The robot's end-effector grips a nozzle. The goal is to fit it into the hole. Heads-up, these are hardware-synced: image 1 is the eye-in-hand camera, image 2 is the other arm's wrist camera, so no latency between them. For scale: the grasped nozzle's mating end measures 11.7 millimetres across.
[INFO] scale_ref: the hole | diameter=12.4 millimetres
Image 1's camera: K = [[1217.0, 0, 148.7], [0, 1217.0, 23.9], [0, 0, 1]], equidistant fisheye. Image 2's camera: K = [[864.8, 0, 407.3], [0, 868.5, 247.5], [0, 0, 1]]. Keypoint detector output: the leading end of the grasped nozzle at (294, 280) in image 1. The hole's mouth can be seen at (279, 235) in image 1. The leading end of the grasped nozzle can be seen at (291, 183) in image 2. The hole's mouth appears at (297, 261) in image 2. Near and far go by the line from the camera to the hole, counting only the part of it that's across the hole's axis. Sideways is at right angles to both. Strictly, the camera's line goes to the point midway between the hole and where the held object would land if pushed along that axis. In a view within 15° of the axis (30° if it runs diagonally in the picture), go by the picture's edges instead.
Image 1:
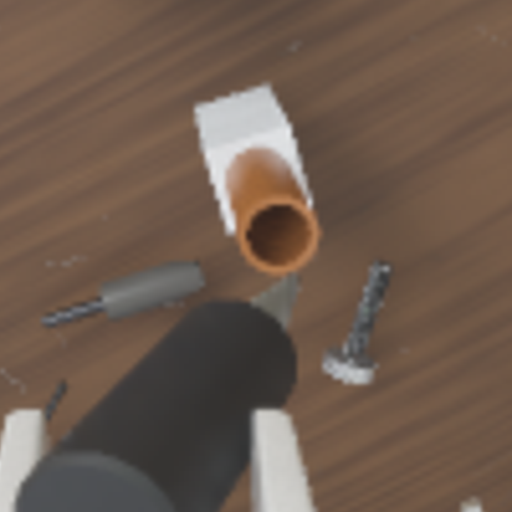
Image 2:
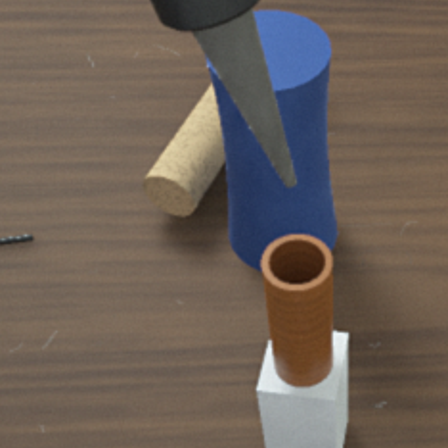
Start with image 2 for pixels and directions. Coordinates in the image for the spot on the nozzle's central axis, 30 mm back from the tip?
(234, 50)

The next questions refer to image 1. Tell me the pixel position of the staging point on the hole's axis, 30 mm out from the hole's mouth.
(298, 288)

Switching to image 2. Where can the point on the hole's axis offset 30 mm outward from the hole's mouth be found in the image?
(290, 166)

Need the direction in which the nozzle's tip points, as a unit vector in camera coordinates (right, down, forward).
[0.24, 0.72, 0.65]

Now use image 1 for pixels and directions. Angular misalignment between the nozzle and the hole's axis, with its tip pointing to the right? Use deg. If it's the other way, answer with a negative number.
17.6

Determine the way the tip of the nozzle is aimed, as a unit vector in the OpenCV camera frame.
[0.33, -0.10, 0.94]

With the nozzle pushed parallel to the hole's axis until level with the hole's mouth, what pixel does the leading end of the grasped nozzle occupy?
(278, 236)

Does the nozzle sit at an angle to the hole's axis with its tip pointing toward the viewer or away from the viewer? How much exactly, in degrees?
Away, 8.4°

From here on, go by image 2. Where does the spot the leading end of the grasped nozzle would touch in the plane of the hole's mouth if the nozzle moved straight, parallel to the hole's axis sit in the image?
(296, 262)

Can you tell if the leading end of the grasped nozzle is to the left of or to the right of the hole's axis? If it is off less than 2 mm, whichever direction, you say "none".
none
